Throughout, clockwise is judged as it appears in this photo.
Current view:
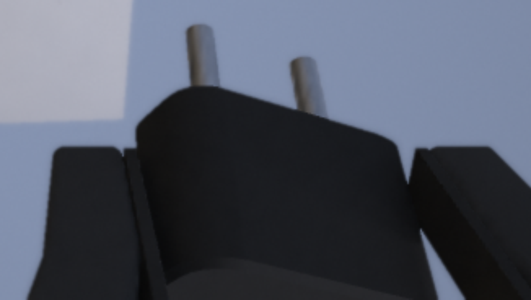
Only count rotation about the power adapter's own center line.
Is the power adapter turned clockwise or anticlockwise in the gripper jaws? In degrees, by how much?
clockwise, 23°
